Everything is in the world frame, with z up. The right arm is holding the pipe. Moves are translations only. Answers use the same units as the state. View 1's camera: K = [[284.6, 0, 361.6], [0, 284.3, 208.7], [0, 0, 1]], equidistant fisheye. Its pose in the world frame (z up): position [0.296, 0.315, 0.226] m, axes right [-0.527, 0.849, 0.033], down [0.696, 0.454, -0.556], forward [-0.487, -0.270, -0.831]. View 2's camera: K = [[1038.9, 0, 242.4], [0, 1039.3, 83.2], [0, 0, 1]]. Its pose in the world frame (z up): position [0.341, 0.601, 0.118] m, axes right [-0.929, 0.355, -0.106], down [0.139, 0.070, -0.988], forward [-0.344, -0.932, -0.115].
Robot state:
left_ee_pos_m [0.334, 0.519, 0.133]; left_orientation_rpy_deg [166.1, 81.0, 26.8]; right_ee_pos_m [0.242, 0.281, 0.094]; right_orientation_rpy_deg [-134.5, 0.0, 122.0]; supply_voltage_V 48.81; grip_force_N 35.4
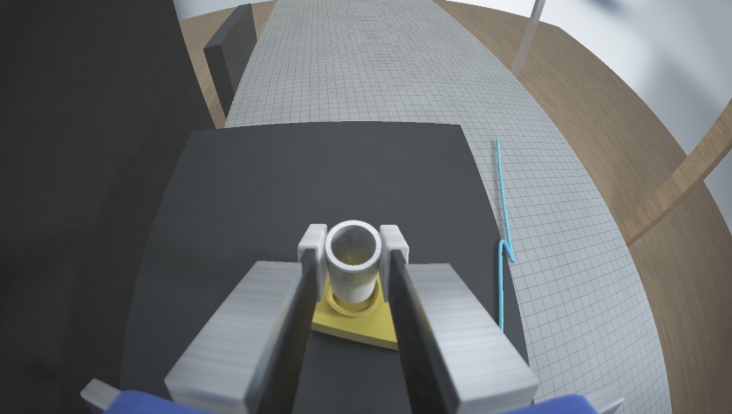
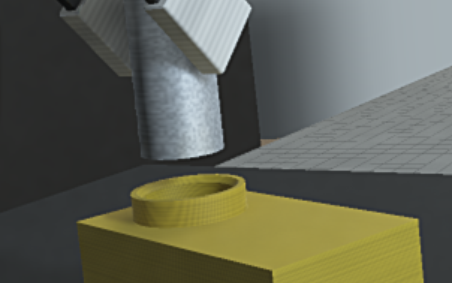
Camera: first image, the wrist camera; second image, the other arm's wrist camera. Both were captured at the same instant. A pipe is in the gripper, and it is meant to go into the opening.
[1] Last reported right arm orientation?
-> [-134.5, 0.0, 122.0]
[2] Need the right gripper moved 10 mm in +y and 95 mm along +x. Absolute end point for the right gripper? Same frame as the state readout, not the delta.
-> [0.337, 0.291, 0.094]
